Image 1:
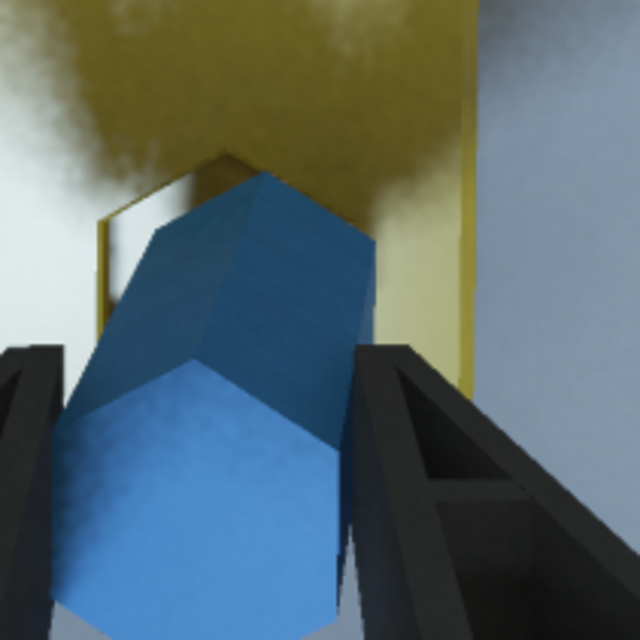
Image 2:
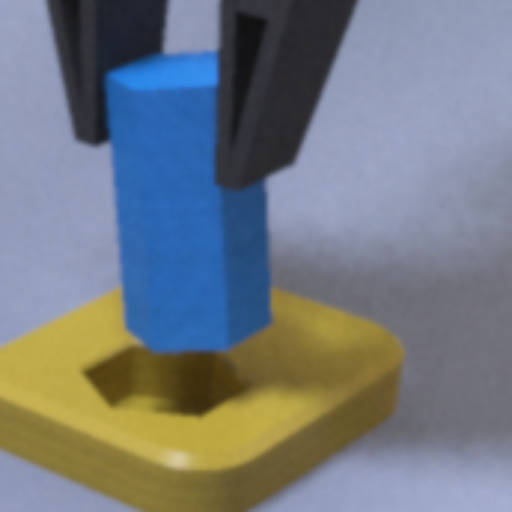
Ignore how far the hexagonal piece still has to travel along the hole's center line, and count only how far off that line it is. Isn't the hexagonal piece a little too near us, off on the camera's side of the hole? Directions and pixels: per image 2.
No

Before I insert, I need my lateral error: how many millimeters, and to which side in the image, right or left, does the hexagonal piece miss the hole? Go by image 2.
4 mm, right

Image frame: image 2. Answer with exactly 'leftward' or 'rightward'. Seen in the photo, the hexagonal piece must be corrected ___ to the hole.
leftward

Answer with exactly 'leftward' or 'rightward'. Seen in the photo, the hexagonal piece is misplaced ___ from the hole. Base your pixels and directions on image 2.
rightward

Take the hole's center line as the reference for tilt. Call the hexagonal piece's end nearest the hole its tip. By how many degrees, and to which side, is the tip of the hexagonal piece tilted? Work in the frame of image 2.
7° to the right

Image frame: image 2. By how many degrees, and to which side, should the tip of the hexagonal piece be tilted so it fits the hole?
7° to the left

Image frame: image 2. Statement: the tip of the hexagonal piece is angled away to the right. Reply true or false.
true

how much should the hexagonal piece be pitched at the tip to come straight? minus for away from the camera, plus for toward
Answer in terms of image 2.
-4°

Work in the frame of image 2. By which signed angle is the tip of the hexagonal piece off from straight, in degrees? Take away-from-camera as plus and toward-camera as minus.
-4°
